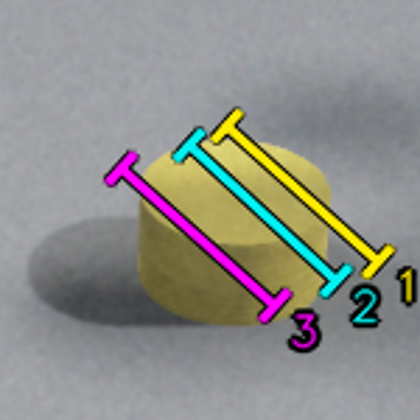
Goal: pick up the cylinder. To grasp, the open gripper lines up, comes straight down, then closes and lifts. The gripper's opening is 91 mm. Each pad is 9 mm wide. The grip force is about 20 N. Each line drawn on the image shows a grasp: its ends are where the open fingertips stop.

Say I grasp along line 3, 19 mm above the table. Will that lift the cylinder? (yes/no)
yes
